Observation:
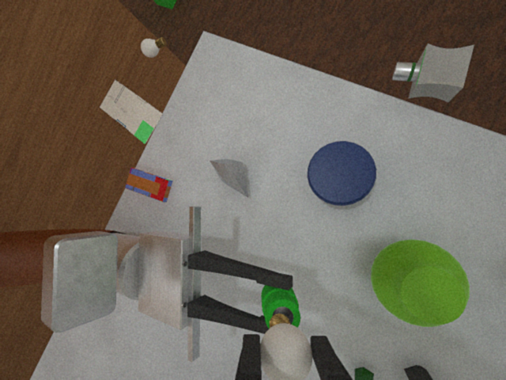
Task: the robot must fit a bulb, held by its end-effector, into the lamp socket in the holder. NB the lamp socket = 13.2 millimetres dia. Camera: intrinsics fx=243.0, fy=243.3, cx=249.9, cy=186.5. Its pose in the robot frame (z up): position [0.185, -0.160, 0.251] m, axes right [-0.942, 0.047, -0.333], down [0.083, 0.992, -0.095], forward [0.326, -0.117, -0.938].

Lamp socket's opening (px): (282, 317)
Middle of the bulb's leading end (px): (279, 323)
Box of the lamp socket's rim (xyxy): [272, 306, 293, 328]
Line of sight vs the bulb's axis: 27.7 deg
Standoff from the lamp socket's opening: 0.009 m
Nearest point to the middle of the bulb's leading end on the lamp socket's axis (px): (284, 325)
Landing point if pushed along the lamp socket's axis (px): (277, 315)
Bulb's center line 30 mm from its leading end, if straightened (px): (286, 358)
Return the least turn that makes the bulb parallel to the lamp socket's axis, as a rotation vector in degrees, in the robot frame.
[0, 0, 0]
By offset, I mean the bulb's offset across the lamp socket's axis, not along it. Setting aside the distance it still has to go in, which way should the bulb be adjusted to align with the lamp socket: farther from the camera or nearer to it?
Farther
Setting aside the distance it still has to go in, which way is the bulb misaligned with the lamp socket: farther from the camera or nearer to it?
Nearer
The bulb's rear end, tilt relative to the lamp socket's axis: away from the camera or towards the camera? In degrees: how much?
0.0 deg
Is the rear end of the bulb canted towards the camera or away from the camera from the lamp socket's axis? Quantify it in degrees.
0.0 deg
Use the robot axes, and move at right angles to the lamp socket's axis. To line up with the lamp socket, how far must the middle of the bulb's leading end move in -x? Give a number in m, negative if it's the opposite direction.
0.003
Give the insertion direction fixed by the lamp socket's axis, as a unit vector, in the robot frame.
[0.31, -0.08, -0.95]
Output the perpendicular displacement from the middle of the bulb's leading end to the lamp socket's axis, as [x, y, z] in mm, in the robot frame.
[-2.8, 1.3, -1.0]
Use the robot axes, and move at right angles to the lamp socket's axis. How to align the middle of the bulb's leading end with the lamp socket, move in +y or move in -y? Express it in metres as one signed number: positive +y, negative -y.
0.001
